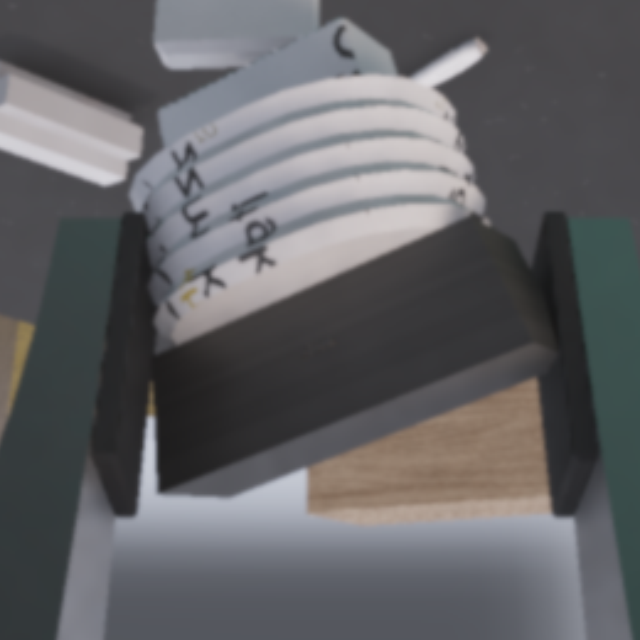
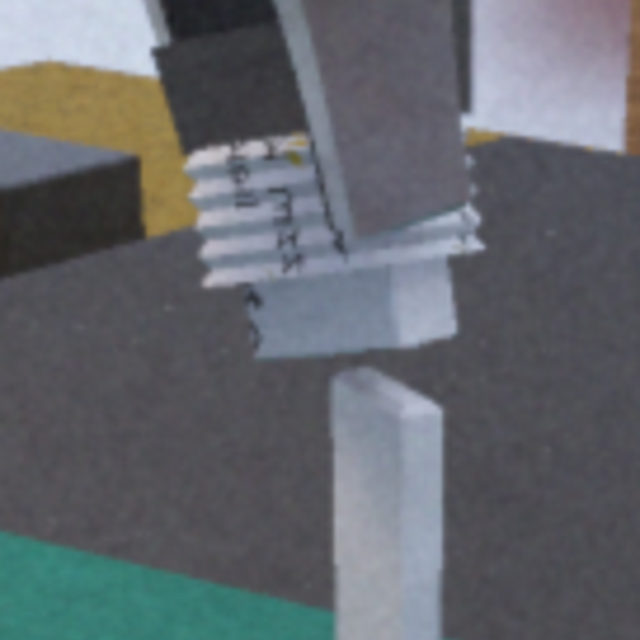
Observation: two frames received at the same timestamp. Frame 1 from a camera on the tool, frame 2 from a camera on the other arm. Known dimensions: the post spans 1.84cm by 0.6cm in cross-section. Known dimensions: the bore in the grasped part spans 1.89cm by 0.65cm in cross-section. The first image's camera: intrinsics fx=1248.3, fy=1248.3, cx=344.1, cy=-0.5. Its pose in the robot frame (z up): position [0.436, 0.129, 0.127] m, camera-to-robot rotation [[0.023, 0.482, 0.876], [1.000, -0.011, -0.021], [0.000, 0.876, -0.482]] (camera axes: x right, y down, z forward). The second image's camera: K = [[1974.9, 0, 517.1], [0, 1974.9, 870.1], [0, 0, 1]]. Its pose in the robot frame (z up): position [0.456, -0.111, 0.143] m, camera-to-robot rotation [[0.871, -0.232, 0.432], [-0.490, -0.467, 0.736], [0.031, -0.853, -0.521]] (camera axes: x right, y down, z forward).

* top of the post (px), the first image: [236, 59]
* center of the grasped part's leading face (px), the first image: [274, 81]
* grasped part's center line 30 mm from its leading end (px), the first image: [343, 337]
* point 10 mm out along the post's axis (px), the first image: [233, 140]
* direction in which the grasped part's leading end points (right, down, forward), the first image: [-0.26, -0.83, 0.50]
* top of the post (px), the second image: [386, 385]
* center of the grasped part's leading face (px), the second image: [355, 348]
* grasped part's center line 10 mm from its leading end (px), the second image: [343, 267]
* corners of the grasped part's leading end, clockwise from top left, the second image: [253, 360], [314, 347], [460, 335], [401, 348]
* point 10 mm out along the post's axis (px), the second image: [385, 307]
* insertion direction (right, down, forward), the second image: [-0.03, 0.85, 0.52]
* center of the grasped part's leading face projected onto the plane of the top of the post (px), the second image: [356, 377]
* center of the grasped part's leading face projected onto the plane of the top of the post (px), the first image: [275, 51]
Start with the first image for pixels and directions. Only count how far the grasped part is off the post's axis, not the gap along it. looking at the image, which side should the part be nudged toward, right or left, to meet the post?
left
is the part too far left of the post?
no
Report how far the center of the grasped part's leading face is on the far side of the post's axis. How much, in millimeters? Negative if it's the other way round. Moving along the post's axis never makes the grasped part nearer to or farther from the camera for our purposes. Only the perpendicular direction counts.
-3
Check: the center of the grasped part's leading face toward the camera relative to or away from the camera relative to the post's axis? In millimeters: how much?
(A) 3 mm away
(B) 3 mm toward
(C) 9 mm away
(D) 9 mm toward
B
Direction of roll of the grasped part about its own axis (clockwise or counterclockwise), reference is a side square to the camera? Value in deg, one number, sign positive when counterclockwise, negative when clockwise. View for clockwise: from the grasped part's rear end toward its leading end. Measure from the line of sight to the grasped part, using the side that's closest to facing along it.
24
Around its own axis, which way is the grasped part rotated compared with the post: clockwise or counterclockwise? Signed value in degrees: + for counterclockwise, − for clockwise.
23
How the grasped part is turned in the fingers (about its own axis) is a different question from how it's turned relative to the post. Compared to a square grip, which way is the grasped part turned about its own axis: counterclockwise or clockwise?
counterclockwise
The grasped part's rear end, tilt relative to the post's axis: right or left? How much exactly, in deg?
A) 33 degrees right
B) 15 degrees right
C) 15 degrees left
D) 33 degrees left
B
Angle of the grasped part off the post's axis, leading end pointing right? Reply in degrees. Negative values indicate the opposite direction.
-15
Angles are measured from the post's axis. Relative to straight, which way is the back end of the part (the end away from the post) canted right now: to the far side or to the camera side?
Camera side
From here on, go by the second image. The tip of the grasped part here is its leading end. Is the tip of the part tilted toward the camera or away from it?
toward
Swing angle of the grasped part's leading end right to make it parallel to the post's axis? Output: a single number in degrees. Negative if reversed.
-8
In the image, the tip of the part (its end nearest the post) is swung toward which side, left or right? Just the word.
right
